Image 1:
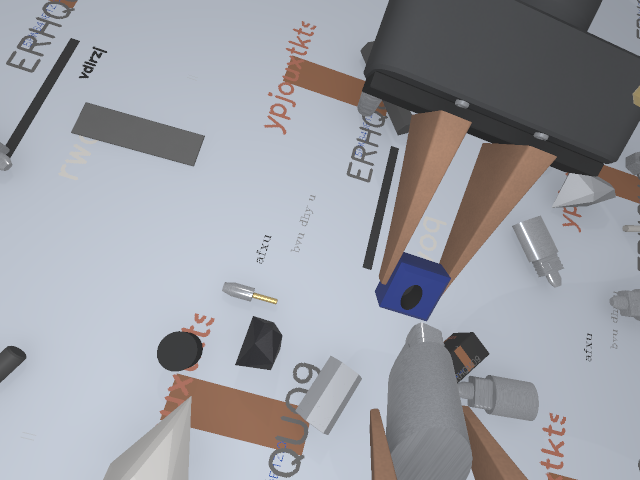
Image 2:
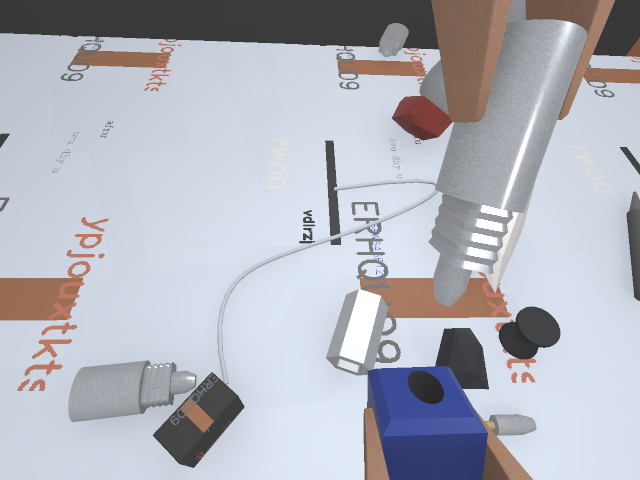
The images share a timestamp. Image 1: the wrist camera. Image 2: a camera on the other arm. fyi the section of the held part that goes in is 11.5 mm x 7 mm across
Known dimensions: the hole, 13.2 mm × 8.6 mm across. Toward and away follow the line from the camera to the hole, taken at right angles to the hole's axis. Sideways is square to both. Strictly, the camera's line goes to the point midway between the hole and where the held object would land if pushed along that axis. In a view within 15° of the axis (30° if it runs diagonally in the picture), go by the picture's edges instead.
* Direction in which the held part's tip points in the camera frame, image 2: [-0.20, 0.94, 0.26]
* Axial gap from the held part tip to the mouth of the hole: 0.023 m
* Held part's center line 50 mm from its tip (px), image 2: [512, 85]
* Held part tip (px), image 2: [443, 300]
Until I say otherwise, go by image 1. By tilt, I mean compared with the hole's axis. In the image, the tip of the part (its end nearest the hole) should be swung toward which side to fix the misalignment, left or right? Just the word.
left
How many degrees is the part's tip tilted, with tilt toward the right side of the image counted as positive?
10°
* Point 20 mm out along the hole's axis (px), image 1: [424, 325]
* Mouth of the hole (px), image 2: [425, 386]
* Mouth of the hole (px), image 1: [411, 297]
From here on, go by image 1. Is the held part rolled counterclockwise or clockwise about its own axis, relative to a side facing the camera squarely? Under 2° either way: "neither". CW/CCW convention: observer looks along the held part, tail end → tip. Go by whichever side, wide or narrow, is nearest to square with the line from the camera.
Clockwise
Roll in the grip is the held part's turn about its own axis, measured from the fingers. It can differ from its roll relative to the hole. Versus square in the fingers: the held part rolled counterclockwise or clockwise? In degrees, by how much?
Clockwise, 23°
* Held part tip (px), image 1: [416, 331]
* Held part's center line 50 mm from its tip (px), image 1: [424, 439]
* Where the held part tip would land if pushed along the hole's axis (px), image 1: [402, 298]
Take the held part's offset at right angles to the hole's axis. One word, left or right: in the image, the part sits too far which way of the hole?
left
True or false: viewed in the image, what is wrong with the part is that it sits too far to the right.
False
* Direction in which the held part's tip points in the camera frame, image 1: [0.20, -0.32, 0.93]
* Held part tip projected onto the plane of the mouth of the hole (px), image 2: [437, 381]
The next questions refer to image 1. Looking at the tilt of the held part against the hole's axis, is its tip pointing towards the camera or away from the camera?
Away
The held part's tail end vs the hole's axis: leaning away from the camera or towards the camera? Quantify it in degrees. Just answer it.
Towards, 9°
